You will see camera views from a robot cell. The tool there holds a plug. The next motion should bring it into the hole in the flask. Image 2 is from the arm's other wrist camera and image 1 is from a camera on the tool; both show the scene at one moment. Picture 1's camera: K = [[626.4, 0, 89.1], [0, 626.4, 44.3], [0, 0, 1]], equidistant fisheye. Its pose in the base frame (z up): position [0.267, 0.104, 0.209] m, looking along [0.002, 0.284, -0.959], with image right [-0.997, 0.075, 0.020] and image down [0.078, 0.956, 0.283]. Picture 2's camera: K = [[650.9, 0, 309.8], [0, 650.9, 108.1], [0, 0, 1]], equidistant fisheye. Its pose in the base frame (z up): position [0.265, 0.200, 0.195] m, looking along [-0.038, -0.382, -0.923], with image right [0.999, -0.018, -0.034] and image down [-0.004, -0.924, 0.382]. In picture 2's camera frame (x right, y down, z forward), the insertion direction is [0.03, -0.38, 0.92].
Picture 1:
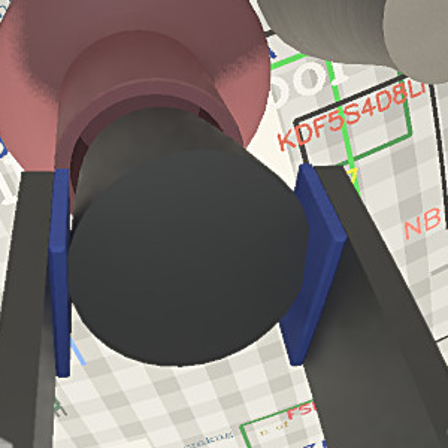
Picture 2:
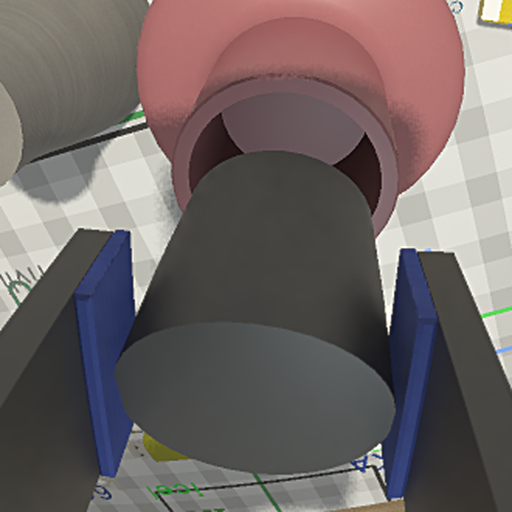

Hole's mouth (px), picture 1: (151, 169)
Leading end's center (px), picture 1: (157, 182)
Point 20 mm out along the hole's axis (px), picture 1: (166, 234)
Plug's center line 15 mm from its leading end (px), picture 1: (173, 219)
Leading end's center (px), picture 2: (279, 226)
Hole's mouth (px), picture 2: (284, 183)
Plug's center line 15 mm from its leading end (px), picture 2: (266, 310)
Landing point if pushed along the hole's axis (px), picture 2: (283, 195)
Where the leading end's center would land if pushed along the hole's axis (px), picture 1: (151, 159)
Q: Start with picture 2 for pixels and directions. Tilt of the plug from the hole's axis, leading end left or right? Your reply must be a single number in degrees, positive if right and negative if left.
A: 0
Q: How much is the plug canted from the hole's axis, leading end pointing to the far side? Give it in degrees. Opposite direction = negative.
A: -9
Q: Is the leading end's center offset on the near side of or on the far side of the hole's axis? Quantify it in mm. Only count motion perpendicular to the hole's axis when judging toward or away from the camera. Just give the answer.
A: 2.0 mm to the far side
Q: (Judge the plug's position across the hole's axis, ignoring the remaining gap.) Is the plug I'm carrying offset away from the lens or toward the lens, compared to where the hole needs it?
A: It's offset away from the lens.
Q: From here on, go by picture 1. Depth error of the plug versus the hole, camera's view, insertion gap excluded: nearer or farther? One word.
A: nearer
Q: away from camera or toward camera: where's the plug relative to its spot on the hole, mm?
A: toward camera, 2.0 mm
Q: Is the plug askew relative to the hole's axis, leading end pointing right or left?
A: Left
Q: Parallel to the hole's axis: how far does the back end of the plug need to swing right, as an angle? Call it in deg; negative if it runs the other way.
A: -3
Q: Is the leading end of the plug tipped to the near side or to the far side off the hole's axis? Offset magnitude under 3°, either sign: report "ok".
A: Far side
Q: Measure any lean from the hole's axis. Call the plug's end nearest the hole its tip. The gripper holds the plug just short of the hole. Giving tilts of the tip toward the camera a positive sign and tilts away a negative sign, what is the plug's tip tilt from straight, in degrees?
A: -8°
